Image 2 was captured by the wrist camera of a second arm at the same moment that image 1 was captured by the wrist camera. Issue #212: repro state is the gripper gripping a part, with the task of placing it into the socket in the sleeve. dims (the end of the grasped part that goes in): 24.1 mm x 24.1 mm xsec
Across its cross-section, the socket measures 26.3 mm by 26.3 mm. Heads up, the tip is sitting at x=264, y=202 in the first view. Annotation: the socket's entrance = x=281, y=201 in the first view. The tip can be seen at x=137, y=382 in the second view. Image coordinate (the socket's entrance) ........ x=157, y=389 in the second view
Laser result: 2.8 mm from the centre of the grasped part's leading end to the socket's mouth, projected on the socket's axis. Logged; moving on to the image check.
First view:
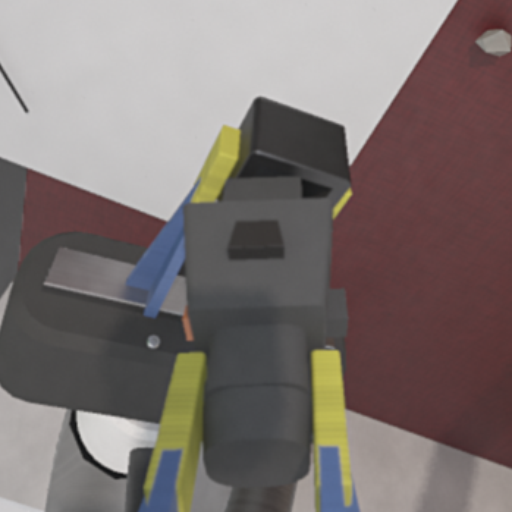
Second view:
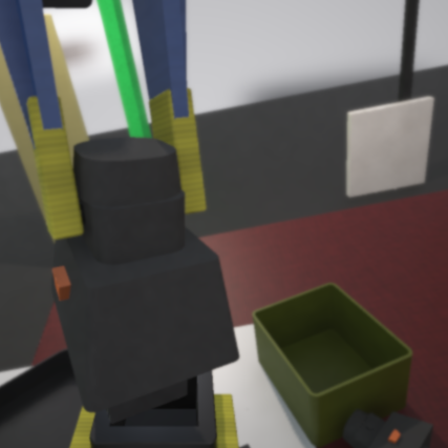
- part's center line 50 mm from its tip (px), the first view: x=260, y=347
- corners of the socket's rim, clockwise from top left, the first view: x=260, y=165, x=333, y=188, x=299, y=233, x=231, y=213
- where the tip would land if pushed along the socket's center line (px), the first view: x=265, y=195

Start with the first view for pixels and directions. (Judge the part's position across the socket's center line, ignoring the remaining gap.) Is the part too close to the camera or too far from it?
Too close

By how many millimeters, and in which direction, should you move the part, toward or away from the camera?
2.7 mm away from the camera

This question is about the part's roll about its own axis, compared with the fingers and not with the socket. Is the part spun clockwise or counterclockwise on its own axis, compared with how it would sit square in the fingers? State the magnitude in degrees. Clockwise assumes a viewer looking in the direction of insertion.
0.0 deg

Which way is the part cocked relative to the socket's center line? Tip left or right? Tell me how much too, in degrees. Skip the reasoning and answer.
left, 1.2 deg

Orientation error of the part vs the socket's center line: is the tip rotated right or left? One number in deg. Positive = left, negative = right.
1.2

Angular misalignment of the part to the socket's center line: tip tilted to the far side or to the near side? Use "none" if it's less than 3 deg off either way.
none

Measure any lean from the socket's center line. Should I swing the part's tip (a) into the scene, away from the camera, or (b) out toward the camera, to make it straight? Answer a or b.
b
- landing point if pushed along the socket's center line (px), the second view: x=138, y=388
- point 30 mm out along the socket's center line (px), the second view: x=153, y=315
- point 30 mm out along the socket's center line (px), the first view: x=279, y=279

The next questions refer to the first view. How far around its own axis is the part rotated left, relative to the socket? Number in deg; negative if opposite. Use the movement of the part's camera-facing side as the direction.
25.5

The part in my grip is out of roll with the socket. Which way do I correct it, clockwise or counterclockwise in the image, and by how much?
Clockwise, by 25.5°.
